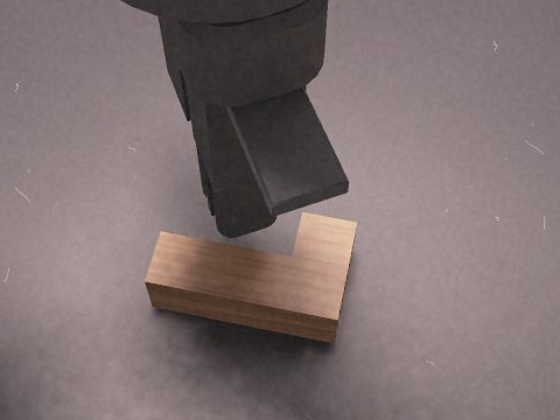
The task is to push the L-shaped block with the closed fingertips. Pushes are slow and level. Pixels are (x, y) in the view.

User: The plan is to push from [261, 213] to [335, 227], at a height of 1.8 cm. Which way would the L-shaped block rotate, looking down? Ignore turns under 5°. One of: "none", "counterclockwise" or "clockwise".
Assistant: clockwise
